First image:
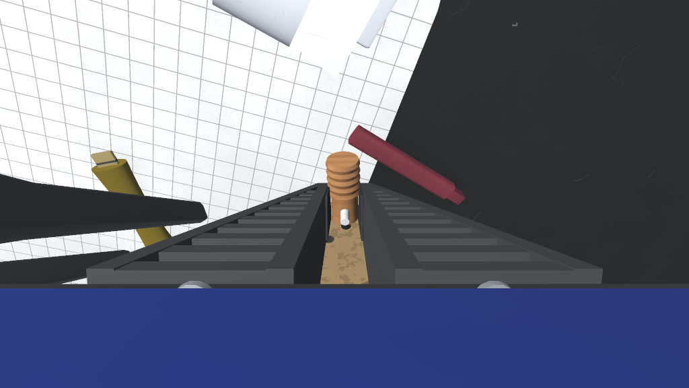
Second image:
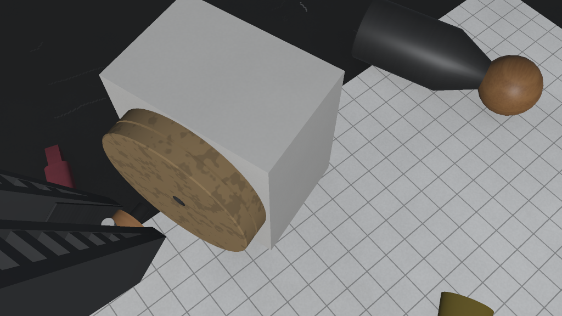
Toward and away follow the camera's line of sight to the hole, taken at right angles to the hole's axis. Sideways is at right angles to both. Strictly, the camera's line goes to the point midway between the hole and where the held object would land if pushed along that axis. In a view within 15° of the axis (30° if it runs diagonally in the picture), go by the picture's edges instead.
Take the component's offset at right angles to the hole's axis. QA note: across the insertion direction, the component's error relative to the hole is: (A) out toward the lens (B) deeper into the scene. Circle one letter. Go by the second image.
B

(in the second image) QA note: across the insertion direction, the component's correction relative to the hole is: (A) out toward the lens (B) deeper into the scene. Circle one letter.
A

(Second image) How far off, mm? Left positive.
6.9 mm
